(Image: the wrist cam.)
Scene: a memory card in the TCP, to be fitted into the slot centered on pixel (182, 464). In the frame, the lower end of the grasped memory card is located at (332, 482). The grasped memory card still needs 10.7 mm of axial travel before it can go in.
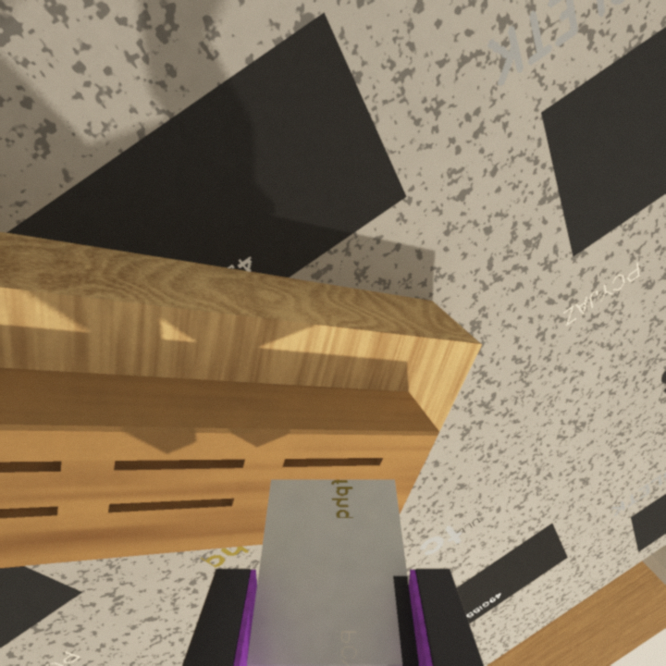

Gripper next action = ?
Swing the memory card's rear end 19° right, pivoting on its leading end. Twist it 18° clockwise, as seen from its rear end. Shift the memory card 26.6 mm left and 6.3 mm to the near side. Then guide it straight in.
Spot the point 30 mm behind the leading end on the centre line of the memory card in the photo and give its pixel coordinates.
(332, 653)
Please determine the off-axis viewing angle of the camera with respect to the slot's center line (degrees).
44°
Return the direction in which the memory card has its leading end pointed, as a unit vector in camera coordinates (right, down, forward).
[0.00, -0.56, 0.83]
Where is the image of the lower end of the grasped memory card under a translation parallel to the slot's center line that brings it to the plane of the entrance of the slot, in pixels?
(316, 445)
